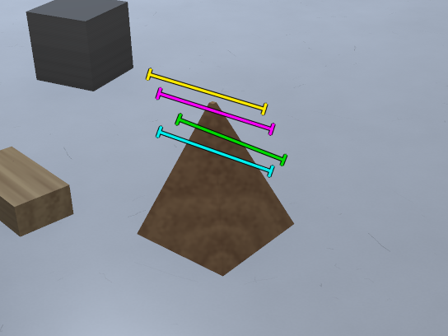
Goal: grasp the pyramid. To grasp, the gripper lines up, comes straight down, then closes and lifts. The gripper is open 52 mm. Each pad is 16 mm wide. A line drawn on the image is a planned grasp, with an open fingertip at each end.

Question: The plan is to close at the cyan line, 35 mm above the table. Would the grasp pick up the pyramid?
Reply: Yes
